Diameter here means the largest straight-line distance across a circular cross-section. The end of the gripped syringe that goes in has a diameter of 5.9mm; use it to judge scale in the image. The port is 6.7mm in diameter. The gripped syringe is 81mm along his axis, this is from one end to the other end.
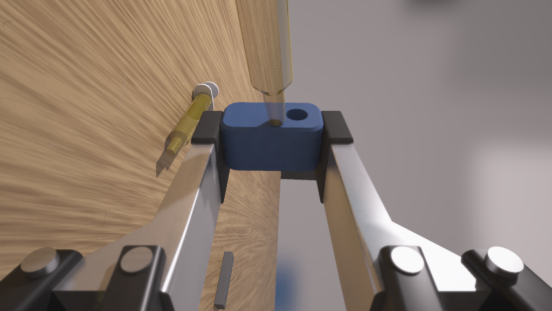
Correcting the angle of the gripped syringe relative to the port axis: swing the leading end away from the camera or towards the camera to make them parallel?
towards

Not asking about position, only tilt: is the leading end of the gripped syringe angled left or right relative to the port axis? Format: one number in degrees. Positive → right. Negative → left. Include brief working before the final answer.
Leading end at [277, 120]
30 mm back along its center line: [263, 13]
If it were straight, that would be at [278, 6]
The difference has a component of 13.8 px left
At about 4.57 px/mm, that's 13.8 / 4.57 = 3.0 mm
Its tail end leans asin(3.0 / 30) = 6° that way, so its leading end points right
So: 6

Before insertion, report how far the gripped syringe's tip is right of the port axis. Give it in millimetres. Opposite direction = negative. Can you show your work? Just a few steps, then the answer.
Leading end at [277, 120], port at [296, 114]
Gap along the axis ≈ 0.5 mm
Pushed straight in, it lands at [277, 121]
Its miss has a component of 19.6 px left
Scale that way ≈ 3.41 px/mm
Offset = 19.6 / 3.41 = 5.7 mm
So: -5.7

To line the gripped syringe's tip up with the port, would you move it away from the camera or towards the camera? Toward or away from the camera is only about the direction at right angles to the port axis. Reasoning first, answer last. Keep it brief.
Leading end at [277, 120], port at [296, 114]
Gap along the axis ≈ 0.5 mm
Pushed straight in, it lands at [277, 121]
Its miss has a component of 8.0 px towards the camera
Scale that way ≈ 1.84 px/mm
Offset = 8.0 / 1.84 = 4.3 mm
So: away
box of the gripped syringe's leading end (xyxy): [269, 115, 285, 125]
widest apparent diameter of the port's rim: 22 px
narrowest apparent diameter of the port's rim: 12 px
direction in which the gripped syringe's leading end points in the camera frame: [0.11, 0.68, 0.73]
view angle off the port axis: 58 degrees
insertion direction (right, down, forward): [0.00, 0.77, 0.64]
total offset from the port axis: 7.2 mm
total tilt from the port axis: 10 degrees
